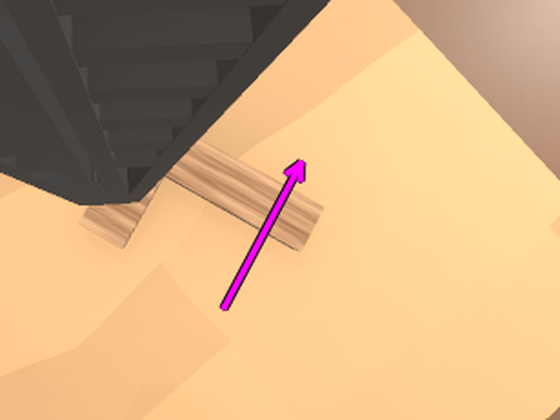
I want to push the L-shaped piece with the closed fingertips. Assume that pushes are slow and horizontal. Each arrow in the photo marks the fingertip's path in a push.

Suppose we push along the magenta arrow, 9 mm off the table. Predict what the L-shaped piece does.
It slides, and turns counterclockwise by about 40° (seen from above).

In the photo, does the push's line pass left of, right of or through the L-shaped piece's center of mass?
Right of it

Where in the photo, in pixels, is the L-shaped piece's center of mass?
[191, 185]

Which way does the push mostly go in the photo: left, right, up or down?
up

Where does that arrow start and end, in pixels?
From [224, 307] to [300, 163]
